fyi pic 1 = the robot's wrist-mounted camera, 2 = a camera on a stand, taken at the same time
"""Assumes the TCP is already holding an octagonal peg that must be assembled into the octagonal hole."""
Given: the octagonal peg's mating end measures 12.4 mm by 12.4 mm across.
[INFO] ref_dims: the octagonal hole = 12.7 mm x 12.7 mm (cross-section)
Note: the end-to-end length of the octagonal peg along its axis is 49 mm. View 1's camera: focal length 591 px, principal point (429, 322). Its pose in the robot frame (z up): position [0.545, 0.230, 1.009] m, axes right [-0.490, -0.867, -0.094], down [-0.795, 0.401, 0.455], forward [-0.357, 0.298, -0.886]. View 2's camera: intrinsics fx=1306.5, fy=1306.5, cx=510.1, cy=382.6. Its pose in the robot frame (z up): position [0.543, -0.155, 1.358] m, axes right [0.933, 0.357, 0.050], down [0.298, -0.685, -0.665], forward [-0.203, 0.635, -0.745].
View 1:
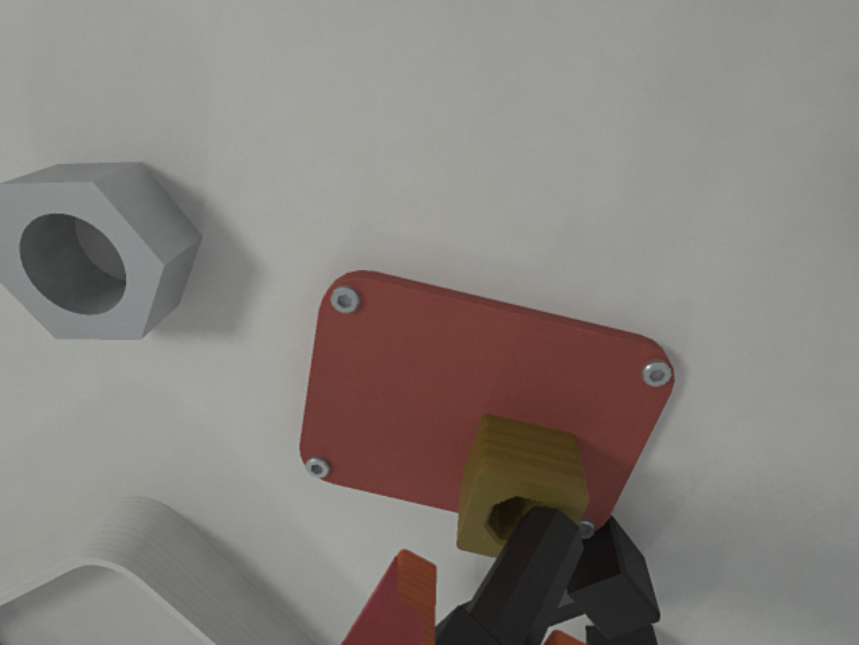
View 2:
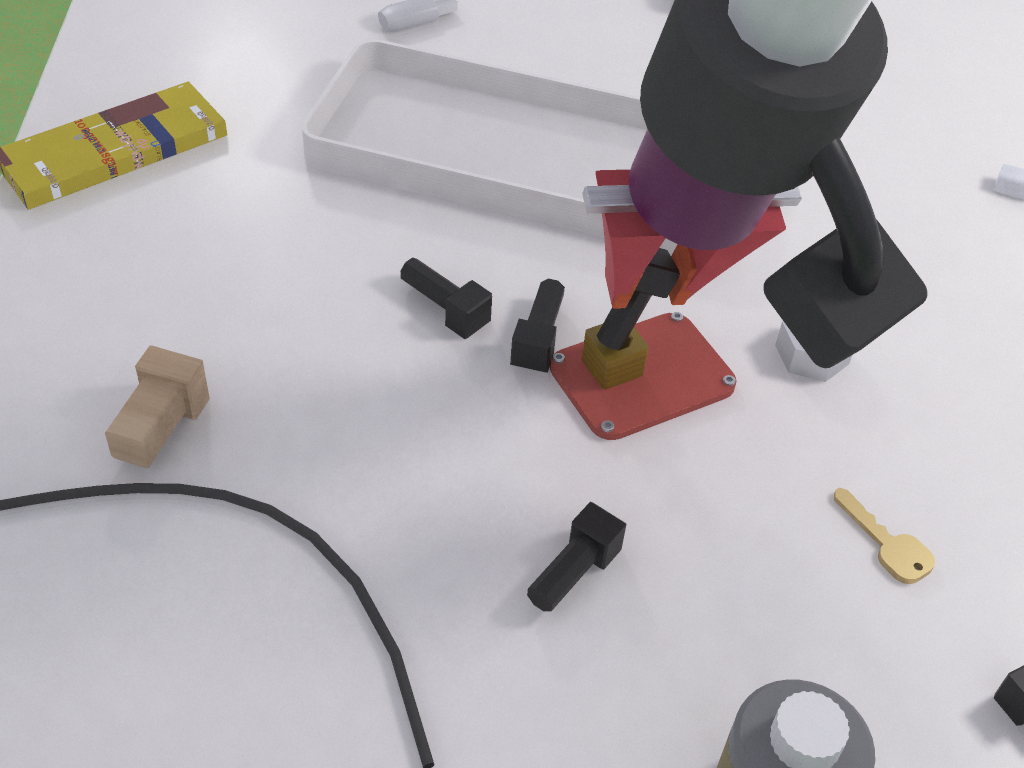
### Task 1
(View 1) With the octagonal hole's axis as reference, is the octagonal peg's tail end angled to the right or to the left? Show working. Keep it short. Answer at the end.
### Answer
Tip at (551, 533)
20 mm back along its center line: (513, 605)
If it were straight, that would be at (562, 623)
The difference has a component of 47.1 px to the left
At about 5.84 px/mm, that's 47.1 / 5.84 = 8.1 mm
Its tail end leans asin(8.1 / 20) = 24° that way, so its tip points to the right
Final answer: Left

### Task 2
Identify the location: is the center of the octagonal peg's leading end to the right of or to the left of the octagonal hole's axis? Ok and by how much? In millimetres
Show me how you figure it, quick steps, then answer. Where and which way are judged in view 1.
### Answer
Tip at (551, 533), octagonal hole at (520, 523)
Gap along the axis ≈ 2.9 mm
Pushed straight in, it lands at (550, 522)
Its miss has a component of 30.1 px to the right
Scale that way ≈ 4.89 px/mm
Offset = 30.1 / 4.89 = 6.2 mm
Final answer: 6.2 mm right

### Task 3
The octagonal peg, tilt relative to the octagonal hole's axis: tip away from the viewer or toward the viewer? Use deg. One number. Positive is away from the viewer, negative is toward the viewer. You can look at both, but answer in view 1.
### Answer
7

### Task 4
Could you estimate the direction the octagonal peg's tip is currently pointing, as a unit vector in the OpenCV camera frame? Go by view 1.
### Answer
[0.50, -0.35, 0.79]

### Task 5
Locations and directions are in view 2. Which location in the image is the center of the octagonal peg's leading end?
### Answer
(609, 341)

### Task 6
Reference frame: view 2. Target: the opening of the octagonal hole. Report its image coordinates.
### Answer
(616, 338)

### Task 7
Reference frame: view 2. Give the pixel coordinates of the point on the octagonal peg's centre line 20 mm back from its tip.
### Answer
(628, 307)

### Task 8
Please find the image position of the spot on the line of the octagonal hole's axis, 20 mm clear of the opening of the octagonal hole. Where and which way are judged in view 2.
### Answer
(621, 308)

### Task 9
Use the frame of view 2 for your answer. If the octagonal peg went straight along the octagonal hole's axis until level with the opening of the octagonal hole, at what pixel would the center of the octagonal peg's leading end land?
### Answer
(608, 345)
